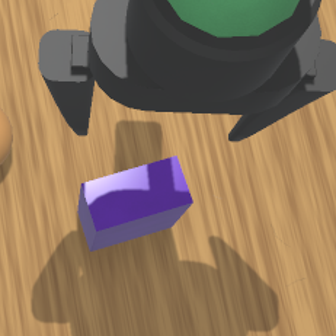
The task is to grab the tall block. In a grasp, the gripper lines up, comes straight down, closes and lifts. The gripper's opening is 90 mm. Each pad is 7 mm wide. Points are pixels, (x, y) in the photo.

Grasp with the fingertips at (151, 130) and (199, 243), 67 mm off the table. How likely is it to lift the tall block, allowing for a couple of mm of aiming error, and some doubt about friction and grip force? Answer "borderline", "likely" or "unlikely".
borderline
